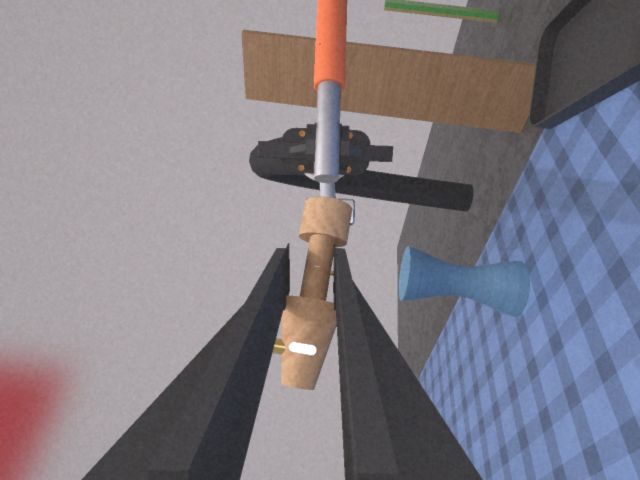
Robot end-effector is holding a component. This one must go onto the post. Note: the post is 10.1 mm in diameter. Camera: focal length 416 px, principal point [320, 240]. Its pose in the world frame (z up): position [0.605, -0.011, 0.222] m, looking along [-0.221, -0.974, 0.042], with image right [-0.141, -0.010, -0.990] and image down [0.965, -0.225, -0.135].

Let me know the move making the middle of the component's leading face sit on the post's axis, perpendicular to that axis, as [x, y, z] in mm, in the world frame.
[0.1, 3.1, 1.4]

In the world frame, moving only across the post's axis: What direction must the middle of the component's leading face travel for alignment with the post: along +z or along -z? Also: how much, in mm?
+z, 1.4 mm

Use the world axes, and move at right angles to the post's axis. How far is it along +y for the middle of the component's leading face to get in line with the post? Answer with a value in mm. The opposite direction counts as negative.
+3.1

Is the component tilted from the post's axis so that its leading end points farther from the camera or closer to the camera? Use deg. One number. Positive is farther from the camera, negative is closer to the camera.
+2.1

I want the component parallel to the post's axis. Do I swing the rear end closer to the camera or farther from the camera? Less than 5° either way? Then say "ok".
ok

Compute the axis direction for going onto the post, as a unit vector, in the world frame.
[-0.99, 0.00, 0.11]

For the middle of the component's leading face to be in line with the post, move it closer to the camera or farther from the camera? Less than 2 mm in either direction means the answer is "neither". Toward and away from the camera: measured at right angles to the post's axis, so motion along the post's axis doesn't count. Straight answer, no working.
closer

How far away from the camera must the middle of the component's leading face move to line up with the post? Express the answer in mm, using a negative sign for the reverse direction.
-3.1

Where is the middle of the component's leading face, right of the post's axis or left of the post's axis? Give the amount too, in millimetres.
right, 1.4 mm

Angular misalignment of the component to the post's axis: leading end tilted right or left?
right

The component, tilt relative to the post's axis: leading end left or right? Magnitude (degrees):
right, 7.4°
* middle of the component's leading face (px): [328, 205]
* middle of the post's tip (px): [326, 178]
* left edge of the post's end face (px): [314, 178]
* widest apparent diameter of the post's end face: 24 px
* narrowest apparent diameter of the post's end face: 9 px
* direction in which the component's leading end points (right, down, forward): [0.17, -0.95, 0.26]
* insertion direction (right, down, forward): [0.04, -0.97, 0.22]

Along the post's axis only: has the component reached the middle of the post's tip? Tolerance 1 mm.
no
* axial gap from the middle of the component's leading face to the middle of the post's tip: 10.4 mm
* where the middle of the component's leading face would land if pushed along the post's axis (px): [329, 181]
